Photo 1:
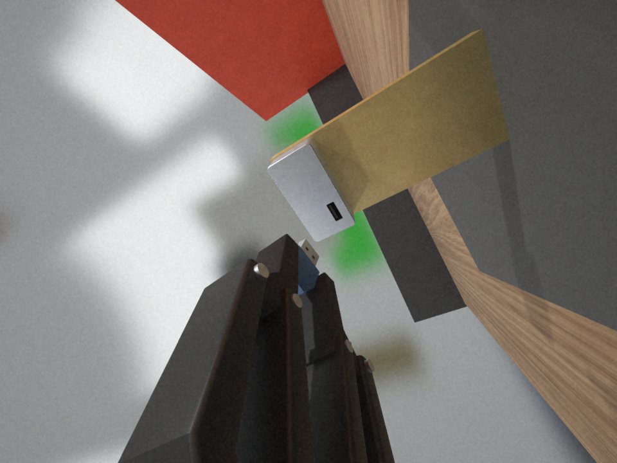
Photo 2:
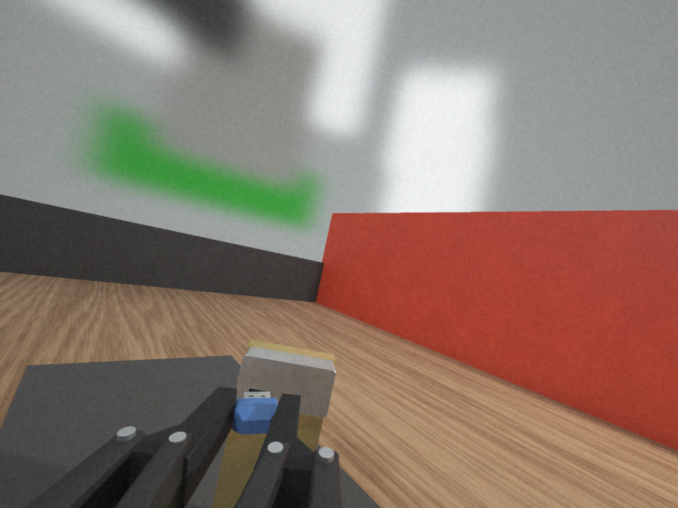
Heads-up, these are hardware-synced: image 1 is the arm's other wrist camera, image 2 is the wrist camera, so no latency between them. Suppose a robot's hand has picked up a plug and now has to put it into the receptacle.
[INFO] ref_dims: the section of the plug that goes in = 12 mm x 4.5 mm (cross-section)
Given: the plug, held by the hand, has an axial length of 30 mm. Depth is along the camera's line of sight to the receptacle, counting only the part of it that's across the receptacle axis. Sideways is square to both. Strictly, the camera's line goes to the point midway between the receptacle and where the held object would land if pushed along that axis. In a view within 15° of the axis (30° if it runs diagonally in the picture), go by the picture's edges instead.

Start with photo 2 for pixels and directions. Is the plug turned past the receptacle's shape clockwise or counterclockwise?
counterclockwise

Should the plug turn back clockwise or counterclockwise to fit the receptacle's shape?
clockwise

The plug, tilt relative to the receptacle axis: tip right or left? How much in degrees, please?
Left, 7°

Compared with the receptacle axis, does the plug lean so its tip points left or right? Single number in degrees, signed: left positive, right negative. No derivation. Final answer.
7

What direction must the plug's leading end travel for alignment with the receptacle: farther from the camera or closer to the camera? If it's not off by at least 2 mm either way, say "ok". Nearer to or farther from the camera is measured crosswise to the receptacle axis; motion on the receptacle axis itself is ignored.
Farther

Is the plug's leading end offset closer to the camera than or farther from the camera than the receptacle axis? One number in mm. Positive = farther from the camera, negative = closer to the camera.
-14.2

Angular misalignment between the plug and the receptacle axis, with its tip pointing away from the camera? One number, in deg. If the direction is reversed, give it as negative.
7

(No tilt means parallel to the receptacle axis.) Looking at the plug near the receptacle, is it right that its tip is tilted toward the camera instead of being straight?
No
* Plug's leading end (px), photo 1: [309, 249]
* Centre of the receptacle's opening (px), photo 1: [334, 211]
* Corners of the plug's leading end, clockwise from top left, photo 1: [299, 242], [305, 238], [319, 256], [312, 260]
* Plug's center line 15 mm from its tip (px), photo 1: [301, 265]
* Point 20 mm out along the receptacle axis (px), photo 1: [334, 227]
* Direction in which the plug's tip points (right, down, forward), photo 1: [0.24, -0.43, 0.87]
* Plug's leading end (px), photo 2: [256, 396]
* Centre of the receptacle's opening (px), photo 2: [259, 394]
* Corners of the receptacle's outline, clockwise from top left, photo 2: [249, 388], [270, 392], [268, 400], [247, 396]
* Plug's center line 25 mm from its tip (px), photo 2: [255, 421]
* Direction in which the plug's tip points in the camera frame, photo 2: [-0.26, 0.09, 0.96]
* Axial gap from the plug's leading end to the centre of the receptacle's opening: 31.9 mm
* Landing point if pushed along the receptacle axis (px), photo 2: [266, 370]
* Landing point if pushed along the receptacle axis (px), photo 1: [313, 220]

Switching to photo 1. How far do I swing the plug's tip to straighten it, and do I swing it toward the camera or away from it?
3°, toward the camera

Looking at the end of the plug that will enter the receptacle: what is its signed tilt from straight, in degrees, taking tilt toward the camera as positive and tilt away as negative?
-3°

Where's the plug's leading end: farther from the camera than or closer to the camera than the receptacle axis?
Farther

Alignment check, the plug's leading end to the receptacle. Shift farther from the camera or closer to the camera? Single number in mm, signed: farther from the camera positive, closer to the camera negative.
-6.7
